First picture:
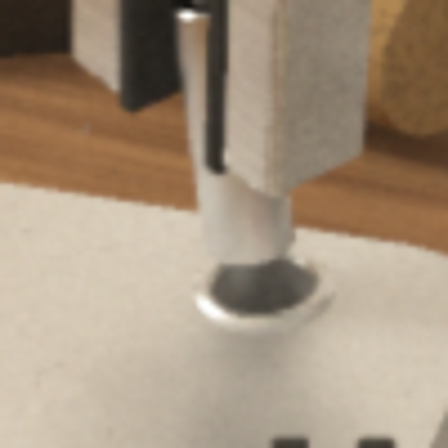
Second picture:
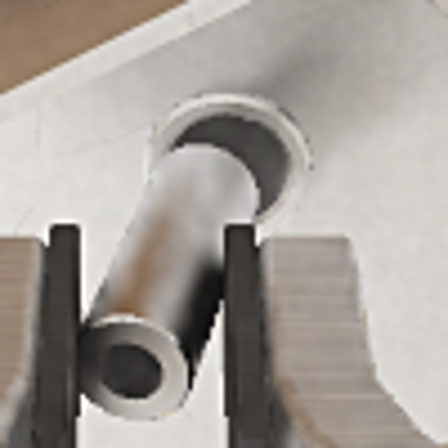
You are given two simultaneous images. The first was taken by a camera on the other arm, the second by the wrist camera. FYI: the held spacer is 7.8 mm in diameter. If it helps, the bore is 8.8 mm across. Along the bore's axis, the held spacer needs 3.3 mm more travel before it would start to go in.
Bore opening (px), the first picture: [263, 281]
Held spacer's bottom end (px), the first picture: [250, 242]
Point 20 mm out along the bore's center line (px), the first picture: [254, 80]
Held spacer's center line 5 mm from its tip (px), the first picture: [243, 191]
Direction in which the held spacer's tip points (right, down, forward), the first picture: [0.11, 0.90, 0.43]
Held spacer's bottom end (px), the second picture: [203, 193]
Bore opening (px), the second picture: [227, 172]
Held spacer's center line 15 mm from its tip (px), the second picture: [158, 303]
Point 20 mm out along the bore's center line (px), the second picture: [206, 318]
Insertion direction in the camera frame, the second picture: [0.10, -0.38, 0.92]
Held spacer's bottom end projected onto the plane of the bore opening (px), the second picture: [206, 172]
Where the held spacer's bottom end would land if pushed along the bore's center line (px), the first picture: [251, 274]

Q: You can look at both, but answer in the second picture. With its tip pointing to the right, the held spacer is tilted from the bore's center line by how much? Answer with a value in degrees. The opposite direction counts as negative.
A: 7

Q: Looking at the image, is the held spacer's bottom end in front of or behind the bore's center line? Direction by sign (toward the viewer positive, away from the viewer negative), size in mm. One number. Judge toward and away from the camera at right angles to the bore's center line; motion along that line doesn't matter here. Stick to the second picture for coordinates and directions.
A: -0.2

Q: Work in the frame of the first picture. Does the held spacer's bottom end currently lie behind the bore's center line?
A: Yes

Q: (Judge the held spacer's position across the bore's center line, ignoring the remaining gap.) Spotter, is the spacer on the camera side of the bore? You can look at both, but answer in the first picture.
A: No
